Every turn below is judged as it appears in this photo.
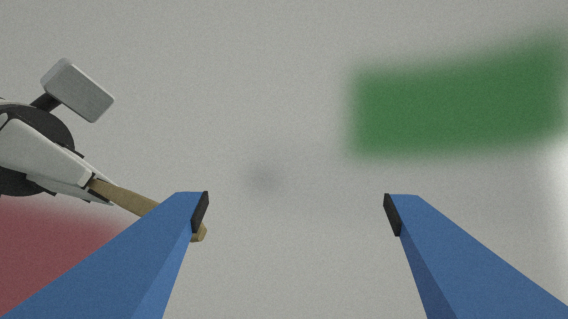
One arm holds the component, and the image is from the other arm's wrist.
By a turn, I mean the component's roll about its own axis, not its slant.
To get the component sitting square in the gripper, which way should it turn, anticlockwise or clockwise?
Clockwise
